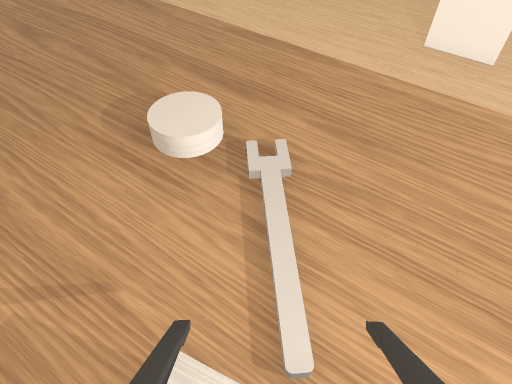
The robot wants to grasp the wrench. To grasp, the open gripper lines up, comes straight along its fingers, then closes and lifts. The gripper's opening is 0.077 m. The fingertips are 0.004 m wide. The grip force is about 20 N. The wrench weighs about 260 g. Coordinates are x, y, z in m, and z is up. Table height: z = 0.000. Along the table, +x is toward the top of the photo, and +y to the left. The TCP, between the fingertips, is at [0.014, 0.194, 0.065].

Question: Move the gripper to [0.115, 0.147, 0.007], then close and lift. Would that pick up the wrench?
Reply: No

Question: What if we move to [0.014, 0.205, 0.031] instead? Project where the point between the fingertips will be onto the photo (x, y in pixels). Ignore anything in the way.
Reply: [252, 350]
